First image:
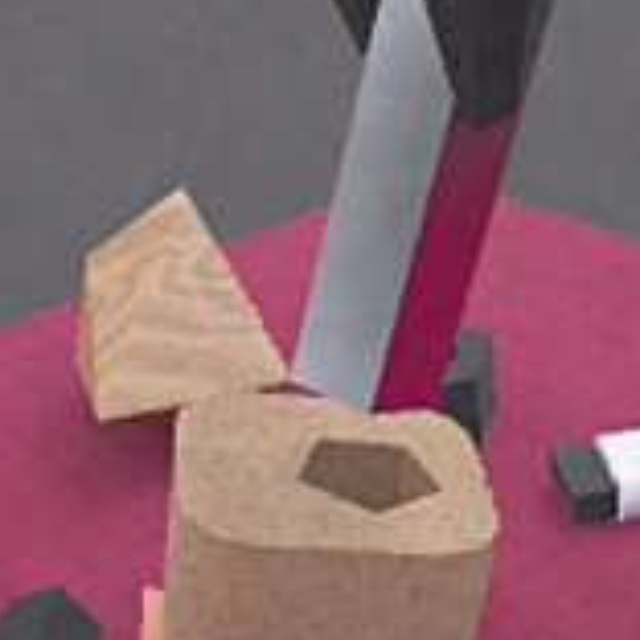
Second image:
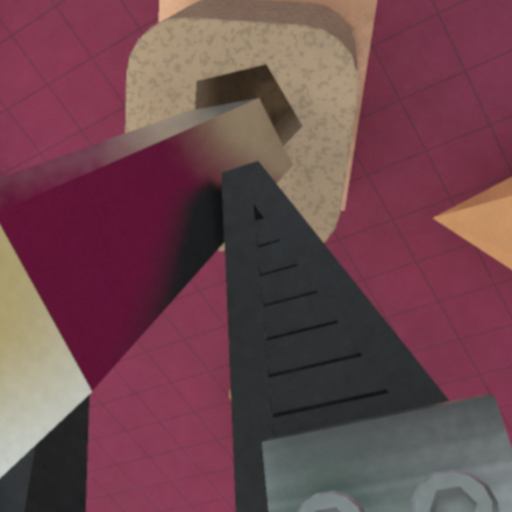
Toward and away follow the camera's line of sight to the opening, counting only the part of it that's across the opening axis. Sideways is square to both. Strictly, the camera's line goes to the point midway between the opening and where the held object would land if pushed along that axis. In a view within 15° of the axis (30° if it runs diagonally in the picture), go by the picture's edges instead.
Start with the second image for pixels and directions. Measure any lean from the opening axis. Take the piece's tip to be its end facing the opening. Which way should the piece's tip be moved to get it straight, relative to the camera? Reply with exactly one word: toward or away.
toward

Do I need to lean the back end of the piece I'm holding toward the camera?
No.

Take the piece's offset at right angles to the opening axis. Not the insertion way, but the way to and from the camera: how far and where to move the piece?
2.6 mm closer to the camera

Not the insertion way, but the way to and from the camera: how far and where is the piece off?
2.6 mm too far from the camera

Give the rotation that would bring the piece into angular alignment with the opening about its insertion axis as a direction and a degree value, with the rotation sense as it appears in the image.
anticlockwise 2 deg

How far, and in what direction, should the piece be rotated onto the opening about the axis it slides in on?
2 degrees counterclockwise

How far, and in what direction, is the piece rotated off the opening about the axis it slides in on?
2 degrees clockwise

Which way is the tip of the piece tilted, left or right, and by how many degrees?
Right, 8 degrees

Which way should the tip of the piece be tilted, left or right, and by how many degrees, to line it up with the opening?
Left, 8 degrees
